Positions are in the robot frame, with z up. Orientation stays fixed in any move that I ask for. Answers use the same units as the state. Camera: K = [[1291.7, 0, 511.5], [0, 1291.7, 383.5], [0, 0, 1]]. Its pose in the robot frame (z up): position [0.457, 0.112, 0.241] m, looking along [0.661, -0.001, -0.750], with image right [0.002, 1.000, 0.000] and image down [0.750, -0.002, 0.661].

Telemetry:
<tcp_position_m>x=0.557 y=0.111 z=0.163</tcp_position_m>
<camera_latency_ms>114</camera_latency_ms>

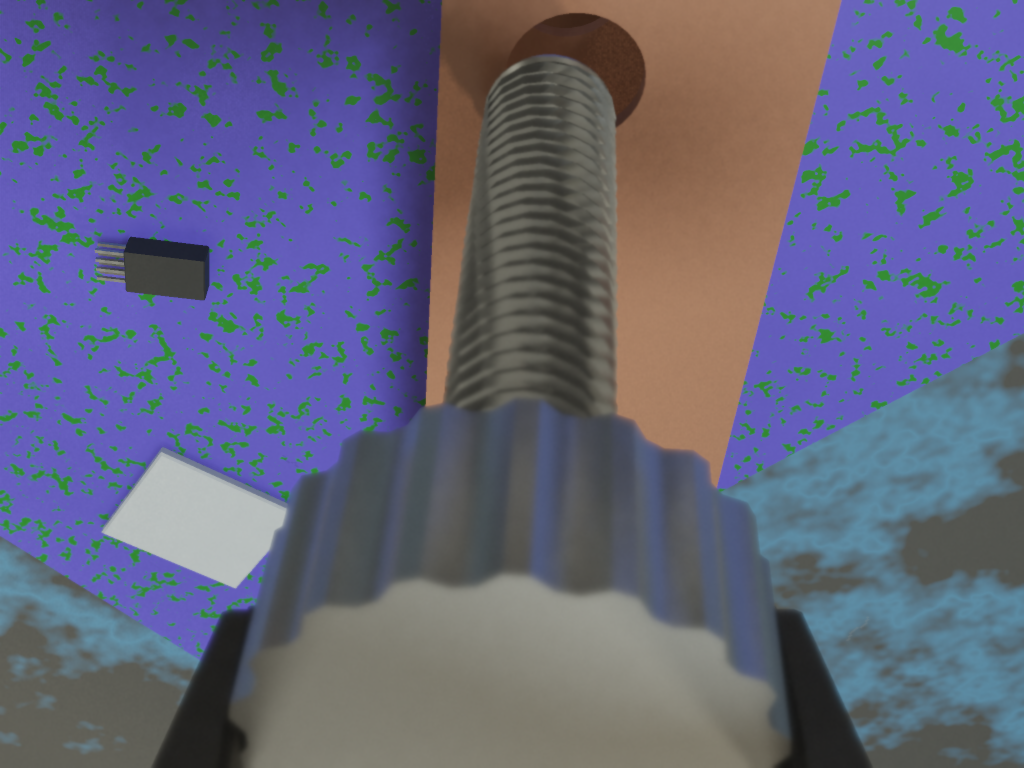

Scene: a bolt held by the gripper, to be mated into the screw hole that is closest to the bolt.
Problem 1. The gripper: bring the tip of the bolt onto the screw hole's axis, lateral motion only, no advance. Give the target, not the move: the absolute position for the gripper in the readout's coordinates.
x=0.553 y=0.115 z=0.163
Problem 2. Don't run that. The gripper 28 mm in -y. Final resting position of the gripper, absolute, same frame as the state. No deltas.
x=0.557 y=0.083 z=0.163
